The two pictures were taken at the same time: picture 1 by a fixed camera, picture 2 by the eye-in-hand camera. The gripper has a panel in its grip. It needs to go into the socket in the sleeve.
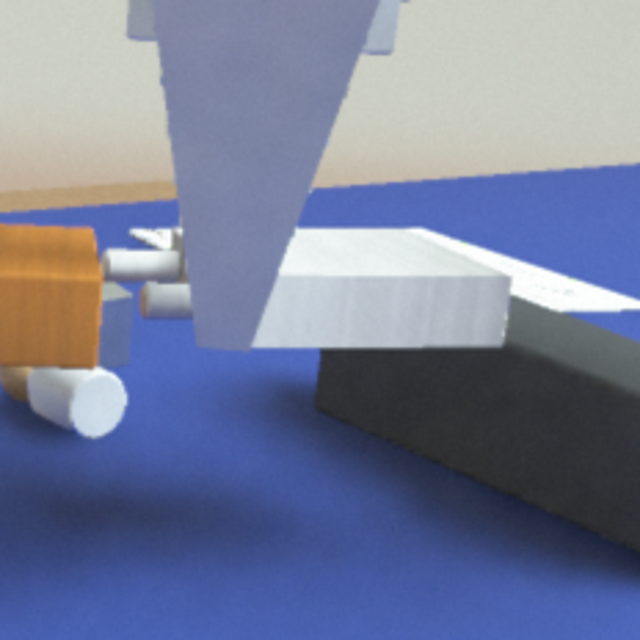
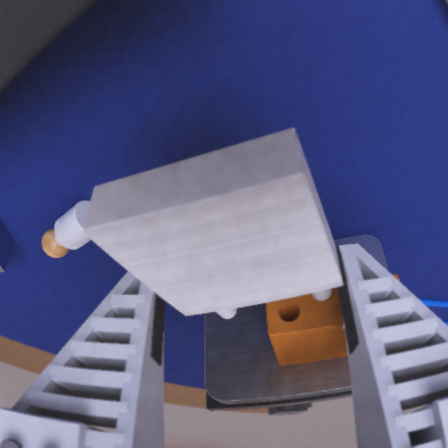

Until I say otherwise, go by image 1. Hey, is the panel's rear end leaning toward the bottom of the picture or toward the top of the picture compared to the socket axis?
up
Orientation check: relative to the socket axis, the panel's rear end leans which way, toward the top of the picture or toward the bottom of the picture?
up
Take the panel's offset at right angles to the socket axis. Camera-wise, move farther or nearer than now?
Nearer
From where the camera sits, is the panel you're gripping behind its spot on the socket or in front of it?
Behind
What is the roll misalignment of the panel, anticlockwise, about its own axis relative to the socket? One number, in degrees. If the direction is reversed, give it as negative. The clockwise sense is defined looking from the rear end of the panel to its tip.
0
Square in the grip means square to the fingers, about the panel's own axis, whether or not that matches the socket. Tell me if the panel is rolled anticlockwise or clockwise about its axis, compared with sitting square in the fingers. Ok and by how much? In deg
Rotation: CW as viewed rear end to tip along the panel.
0°
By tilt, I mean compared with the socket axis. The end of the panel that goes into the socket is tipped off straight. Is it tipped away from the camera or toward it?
toward
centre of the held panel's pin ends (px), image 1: (121, 283)
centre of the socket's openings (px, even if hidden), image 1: (95, 294)
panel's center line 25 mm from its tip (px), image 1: (273, 283)
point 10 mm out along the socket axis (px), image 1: (163, 298)
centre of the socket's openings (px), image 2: (336, 304)
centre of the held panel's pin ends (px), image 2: (274, 302)
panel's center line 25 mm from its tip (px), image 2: (243, 263)
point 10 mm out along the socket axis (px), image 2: (337, 290)
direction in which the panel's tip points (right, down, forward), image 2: [0.35, 0.68, 0.64]
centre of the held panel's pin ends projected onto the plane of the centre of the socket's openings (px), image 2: (276, 309)
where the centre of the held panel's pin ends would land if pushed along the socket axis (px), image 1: (90, 281)
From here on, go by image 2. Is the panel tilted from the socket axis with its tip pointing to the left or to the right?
right
